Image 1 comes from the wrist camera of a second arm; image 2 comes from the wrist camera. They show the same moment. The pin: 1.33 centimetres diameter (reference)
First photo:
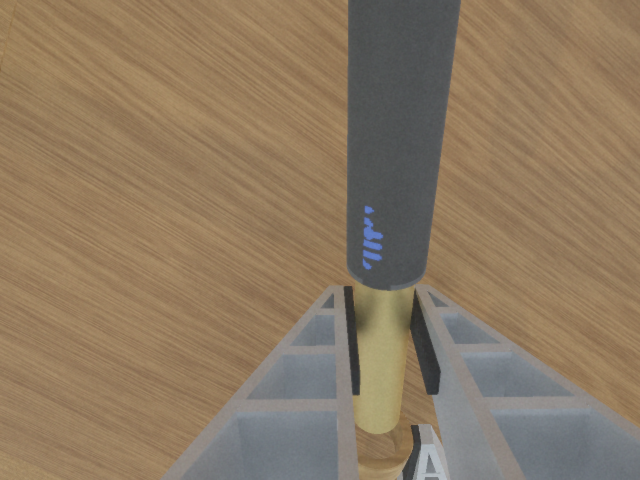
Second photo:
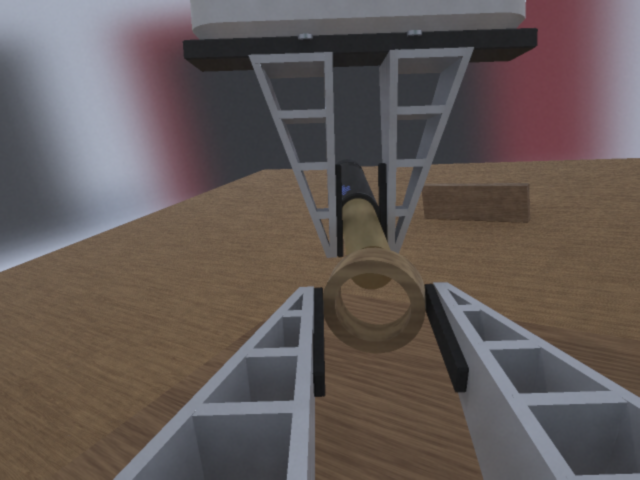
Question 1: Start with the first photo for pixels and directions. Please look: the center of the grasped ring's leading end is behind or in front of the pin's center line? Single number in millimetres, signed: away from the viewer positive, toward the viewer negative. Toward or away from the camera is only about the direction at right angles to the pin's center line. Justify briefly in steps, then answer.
The first photo: leading end at (372, 429), pin at (375, 412)
The second photo: leading end at (375, 292), pin at (372, 268)
Let g be the gap along the axis, d the offset away from the first photo's camera, and s the offset to the right in the first photo
s ≈ -0.5 mm
In the first photo it looks 4.8 mm out along the axis: 0.57 g - 0.82 d = 4.8
In the second photo it looks 6.4 mm out along the axis: 0.4 g + 0.91 d + 0.09 s = 6.4
Solving: g = 11.4 mm, d = 2.1 mm
=> +2.1
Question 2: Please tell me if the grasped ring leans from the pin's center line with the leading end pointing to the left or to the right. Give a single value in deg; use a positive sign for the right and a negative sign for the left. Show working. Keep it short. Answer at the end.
Leading end at (372, 429)
10 mm back along its center line: (365, 447)
If it were straight, that would be at (371, 447)
The difference has a component of 6.7 px to the left
At about 3.26 px/mm, that's 6.7 / 3.26 = 2.1 mm
Its rear end leans asin(2.1 / 10) = 12° that way, so its leading end points to the right
=> +12
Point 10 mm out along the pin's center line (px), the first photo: (374, 433)
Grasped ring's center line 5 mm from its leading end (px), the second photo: (373, 301)
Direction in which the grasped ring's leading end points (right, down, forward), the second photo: [0.20, -0.32, 0.93]
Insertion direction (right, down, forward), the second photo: [-0.01, -0.32, 0.95]
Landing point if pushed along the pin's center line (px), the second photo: (371, 275)
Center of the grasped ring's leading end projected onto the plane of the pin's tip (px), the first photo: (374, 405)
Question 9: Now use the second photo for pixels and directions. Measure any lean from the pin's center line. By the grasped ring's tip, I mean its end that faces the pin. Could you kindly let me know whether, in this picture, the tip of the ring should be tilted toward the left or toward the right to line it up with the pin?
The tip should be tilted toward the left.
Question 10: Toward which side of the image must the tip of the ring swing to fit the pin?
Left
